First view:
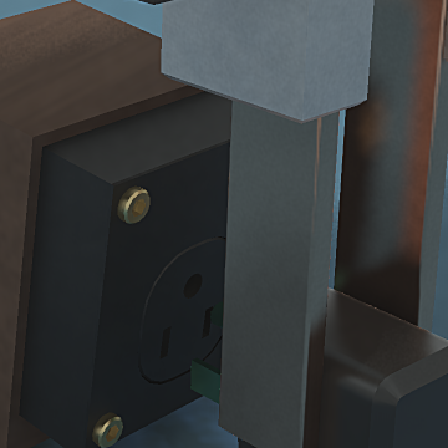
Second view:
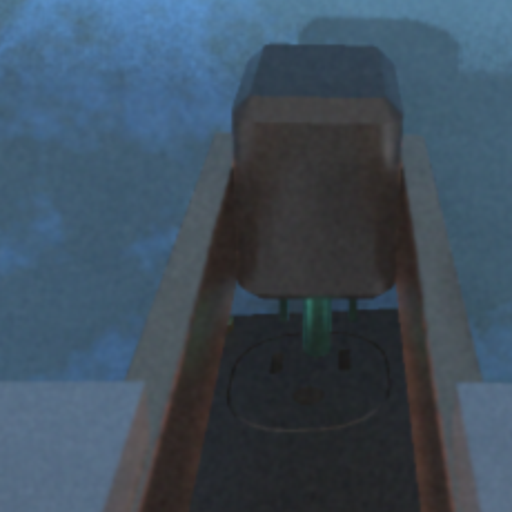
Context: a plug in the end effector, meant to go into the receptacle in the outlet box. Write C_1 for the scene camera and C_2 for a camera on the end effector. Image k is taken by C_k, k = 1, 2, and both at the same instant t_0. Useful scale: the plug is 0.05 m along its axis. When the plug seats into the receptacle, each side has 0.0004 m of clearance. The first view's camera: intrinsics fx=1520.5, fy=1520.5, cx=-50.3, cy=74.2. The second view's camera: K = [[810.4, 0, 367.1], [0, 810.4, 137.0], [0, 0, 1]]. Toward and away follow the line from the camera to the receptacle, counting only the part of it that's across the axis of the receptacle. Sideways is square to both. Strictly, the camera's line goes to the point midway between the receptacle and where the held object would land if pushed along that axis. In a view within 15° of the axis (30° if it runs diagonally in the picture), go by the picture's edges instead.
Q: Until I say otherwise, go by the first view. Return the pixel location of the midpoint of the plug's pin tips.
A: [216, 339]
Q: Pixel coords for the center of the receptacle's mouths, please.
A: [189, 310]
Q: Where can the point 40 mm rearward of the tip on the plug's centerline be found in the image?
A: [381, 423]
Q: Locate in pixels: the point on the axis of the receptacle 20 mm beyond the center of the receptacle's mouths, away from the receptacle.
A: [267, 357]
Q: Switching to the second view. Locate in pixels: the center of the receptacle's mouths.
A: [309, 376]
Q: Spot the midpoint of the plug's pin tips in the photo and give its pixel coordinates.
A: [317, 329]
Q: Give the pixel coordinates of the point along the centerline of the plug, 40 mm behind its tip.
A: [319, 125]
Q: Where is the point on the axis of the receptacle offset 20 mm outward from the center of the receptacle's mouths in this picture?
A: [303, 277]
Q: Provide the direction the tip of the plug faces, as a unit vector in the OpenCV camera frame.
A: [-0.03, 0.92, 0.39]
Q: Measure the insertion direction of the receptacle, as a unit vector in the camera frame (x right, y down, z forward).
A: [0.03, 0.96, 0.28]
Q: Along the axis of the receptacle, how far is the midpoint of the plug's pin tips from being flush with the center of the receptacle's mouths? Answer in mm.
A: 8.8 mm
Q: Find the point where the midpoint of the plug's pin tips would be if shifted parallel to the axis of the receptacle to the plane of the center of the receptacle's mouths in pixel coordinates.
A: [320, 372]
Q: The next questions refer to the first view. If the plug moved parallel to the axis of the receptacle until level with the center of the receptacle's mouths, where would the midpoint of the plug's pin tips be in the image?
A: [182, 319]
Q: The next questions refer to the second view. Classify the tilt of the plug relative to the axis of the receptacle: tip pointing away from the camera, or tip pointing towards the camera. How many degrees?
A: away, 7°
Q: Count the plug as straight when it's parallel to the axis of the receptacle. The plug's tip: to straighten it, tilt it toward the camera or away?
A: Toward, by 7°.
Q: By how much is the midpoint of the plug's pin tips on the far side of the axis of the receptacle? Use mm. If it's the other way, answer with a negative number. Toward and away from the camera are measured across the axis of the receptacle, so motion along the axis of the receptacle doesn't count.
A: 1.1
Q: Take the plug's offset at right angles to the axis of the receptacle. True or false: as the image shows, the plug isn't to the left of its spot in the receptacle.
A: True
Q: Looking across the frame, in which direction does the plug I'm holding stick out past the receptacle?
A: To the right.
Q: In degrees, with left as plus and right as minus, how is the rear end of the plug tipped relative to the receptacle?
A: -3°
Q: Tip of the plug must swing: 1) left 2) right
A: 2
